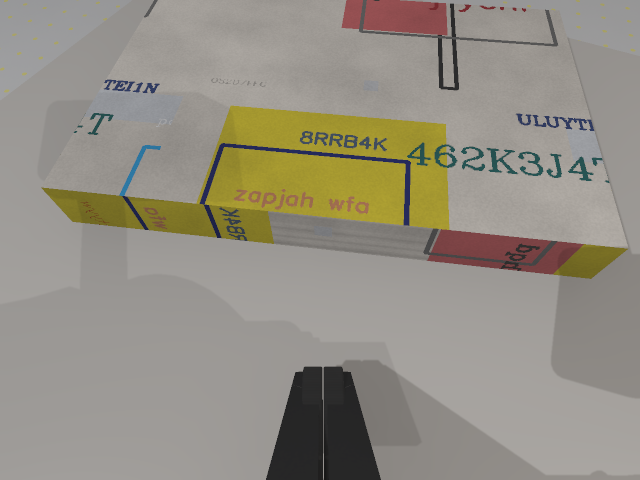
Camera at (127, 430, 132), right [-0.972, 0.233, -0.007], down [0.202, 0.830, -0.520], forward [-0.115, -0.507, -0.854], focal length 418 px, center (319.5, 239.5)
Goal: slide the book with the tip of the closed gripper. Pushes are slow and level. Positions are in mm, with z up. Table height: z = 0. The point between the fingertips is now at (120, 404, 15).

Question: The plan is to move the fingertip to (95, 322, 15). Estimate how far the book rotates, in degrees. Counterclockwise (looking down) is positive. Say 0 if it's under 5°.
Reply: 0
